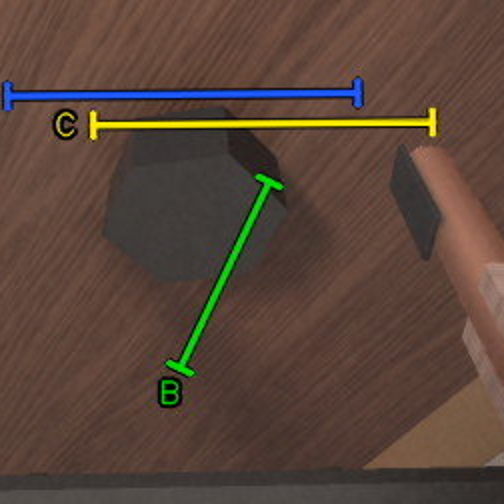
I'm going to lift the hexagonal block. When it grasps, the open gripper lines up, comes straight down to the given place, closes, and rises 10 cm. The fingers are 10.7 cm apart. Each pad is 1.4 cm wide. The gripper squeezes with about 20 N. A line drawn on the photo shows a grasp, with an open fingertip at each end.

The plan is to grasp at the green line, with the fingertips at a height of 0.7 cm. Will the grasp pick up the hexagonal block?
No.
